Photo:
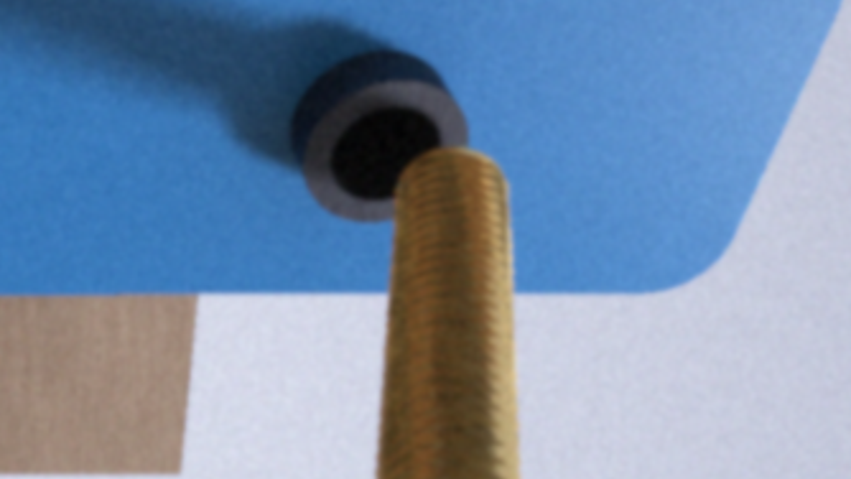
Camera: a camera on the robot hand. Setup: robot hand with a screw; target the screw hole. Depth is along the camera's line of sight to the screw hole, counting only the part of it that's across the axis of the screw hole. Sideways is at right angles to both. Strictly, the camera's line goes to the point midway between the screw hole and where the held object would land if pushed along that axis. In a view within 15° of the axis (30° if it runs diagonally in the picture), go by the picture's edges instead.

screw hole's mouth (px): (385, 154)
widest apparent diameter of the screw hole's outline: 116 px
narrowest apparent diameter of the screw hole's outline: 89 px
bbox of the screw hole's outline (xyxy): [330, 106, 441, 200]
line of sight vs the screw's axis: 31°
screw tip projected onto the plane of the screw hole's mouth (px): (441, 171)
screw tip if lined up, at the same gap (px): (394, 172)

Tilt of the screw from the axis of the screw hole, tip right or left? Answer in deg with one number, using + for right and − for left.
14

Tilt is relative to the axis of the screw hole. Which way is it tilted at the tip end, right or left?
right

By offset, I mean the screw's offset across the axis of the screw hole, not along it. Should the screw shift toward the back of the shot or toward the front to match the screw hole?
Toward the front

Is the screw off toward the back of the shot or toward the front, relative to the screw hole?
Toward the back
